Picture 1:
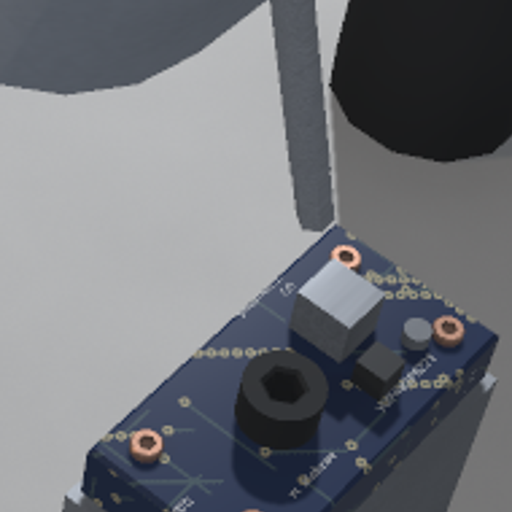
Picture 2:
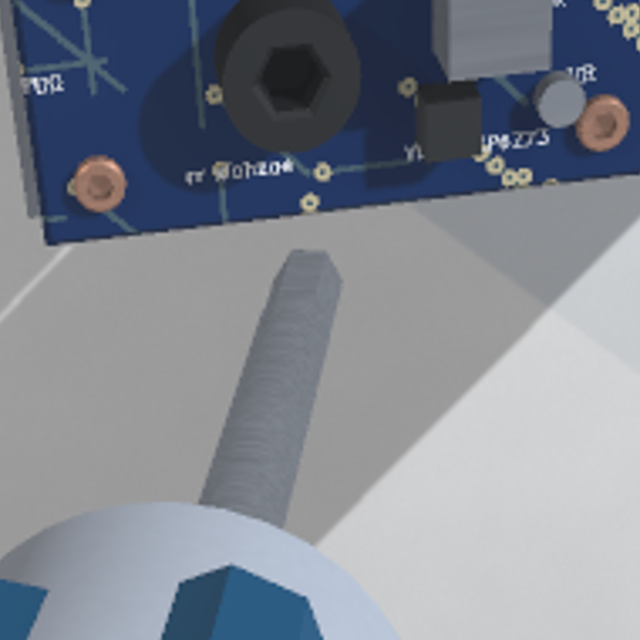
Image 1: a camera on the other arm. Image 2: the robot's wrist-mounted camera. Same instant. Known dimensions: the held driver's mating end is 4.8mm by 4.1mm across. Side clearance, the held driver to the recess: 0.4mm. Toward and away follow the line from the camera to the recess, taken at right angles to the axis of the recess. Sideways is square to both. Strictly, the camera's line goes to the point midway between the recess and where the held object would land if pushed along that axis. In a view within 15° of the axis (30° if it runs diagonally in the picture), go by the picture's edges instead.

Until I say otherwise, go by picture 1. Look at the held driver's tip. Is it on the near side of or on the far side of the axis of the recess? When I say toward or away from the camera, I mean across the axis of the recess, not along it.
near side
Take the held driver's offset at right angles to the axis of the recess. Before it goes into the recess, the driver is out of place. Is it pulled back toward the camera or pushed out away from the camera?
Pulled back
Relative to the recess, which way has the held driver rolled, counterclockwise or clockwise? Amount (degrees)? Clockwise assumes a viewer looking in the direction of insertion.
clockwise, 4.9°
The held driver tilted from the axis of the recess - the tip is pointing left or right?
right
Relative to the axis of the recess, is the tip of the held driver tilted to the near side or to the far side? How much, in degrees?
far side, 8.6°
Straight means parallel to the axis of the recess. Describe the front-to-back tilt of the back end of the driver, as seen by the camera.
Leaning toward the camera
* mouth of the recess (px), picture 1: x=284, y=385
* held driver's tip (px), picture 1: x=315, y=218
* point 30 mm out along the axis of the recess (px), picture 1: x=323, y=242
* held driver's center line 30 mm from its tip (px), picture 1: x=299, y=63
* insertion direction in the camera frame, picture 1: [-0.10, 0.64, 0.76]
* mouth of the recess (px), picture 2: x=291, y=82
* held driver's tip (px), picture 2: x=308, y=279
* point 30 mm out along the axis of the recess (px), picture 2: x=345, y=230
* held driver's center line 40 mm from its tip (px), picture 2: x=238, y=523
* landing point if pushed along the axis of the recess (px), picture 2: x=248, y=86
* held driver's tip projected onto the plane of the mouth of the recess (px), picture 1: x=267, y=400
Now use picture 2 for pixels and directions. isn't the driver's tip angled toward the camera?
no
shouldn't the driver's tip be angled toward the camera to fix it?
yes
